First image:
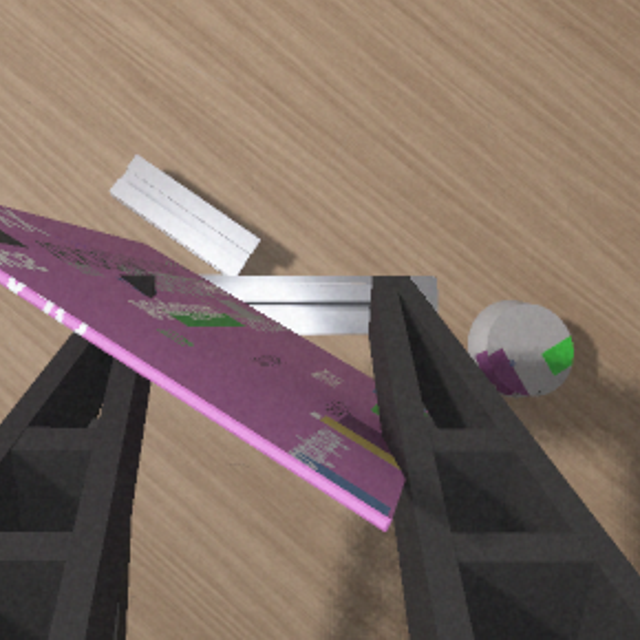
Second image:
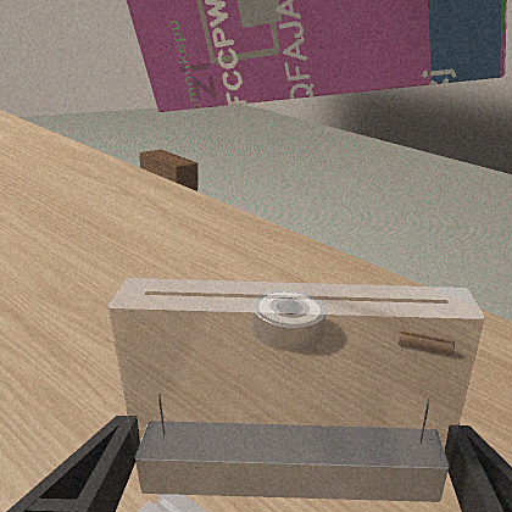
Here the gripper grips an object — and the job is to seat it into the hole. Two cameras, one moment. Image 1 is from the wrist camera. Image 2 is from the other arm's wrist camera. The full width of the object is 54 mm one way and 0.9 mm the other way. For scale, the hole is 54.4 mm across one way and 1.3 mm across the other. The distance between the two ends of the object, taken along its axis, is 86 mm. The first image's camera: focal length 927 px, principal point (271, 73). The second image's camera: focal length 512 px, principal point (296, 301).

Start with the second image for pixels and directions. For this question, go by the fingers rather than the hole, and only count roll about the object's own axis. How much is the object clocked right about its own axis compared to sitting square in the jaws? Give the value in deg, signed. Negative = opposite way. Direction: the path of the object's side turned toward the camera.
-29
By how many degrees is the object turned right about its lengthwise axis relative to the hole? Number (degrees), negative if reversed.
-29
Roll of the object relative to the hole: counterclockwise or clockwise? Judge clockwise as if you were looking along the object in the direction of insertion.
clockwise
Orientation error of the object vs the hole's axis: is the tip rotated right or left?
right
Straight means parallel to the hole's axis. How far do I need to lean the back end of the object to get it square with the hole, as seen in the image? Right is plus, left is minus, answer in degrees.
11°
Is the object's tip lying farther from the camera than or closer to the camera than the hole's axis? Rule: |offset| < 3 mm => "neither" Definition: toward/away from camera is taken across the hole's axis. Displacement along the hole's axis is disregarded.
closer
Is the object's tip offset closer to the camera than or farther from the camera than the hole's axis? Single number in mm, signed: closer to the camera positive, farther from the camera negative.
4
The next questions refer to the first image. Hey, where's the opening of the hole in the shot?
(278, 304)
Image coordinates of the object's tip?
(278, 325)
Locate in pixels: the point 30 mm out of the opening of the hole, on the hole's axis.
(280, 300)
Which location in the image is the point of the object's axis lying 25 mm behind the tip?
(246, 325)
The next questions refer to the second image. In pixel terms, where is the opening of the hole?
(296, 297)
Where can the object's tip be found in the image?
(299, 97)
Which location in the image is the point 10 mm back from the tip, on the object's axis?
(286, 17)
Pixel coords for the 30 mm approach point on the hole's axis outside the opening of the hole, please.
(301, 123)
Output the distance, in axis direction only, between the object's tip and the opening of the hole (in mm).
34
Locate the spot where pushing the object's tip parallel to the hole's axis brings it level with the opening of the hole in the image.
(293, 309)
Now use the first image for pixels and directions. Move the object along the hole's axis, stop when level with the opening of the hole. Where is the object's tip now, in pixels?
(276, 326)
